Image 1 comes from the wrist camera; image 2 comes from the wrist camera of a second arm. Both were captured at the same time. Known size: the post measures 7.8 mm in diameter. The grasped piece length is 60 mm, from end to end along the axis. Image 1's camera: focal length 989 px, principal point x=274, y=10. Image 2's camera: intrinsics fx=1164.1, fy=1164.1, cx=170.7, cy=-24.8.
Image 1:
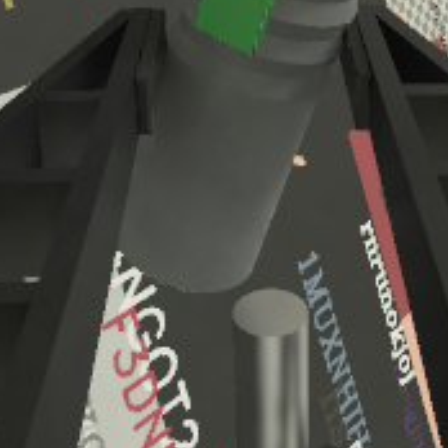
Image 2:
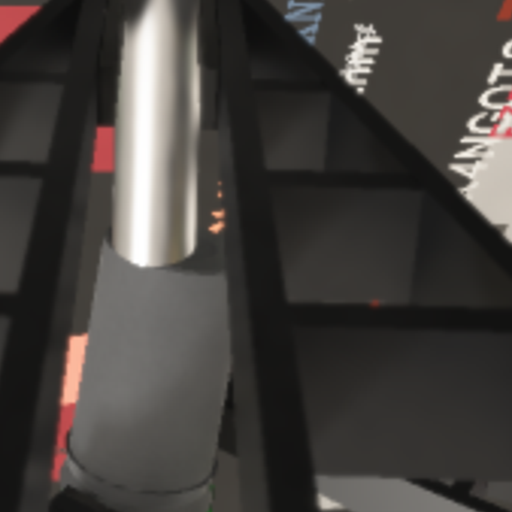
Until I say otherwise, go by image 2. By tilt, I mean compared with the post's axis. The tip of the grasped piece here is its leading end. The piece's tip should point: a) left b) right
a

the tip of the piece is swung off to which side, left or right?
right

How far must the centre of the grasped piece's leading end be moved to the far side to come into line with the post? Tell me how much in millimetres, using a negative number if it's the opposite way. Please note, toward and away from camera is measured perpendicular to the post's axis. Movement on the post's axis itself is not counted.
-9.0

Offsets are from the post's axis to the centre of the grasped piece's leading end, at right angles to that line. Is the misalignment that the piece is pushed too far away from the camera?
Yes

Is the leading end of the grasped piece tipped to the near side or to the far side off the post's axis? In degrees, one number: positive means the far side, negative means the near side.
17
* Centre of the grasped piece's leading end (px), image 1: x=183, y=244
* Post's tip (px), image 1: x=270, y=312
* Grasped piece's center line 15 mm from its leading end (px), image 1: x=225, y=121
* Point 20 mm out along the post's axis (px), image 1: x=268, y=139
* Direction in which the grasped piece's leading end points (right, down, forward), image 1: [-0.31, 0.88, 0.36]
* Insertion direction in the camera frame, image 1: [0.01, 0.94, 0.35]
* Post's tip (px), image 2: x=153, y=240
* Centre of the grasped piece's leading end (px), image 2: x=177, y=243
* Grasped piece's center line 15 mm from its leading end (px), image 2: x=153, y=381
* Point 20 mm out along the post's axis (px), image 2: x=148, y=407
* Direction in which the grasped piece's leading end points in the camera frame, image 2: [0.17, -0.98, -0.10]
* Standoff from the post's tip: 6.7 mm
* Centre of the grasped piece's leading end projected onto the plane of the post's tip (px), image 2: x=179, y=188
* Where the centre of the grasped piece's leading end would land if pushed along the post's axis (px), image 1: x=186, y=298
